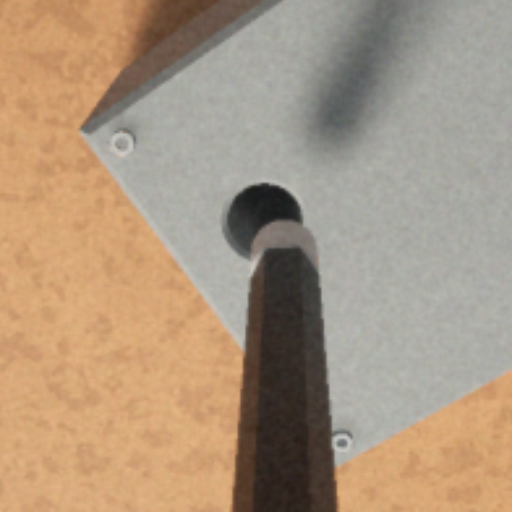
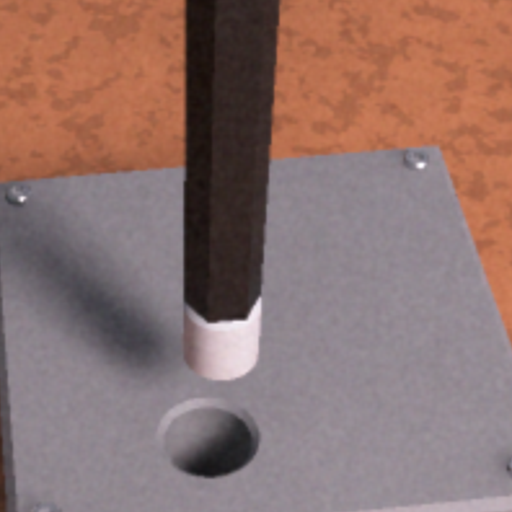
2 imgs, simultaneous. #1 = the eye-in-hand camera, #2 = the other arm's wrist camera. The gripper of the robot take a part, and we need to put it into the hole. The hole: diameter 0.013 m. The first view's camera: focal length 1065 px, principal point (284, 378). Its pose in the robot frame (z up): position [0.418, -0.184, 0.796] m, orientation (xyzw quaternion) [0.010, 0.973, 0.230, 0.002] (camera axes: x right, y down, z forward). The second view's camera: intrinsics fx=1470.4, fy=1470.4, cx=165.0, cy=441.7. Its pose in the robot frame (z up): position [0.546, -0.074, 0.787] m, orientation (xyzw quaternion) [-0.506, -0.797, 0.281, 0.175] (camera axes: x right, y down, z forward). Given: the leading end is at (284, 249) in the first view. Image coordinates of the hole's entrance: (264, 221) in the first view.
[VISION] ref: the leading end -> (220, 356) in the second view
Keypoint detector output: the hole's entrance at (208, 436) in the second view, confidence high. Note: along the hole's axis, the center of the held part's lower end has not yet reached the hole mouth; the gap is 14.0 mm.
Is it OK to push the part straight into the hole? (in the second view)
Not yet. Shift the part 1.4 mm left and 3.1 mm towards the camera. Then push it straight in.
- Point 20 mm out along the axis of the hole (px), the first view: (262, 262)
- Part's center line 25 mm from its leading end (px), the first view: (284, 311)
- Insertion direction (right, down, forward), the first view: [0.00, -0.45, 0.89]
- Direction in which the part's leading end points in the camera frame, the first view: [0.00, -0.45, 0.89]
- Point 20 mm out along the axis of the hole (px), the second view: (210, 343)
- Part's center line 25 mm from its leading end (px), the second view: (225, 223)
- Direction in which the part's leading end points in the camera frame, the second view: [0.01, 0.62, 0.78]
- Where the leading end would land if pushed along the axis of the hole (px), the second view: (217, 420)
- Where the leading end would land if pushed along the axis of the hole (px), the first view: (284, 221)
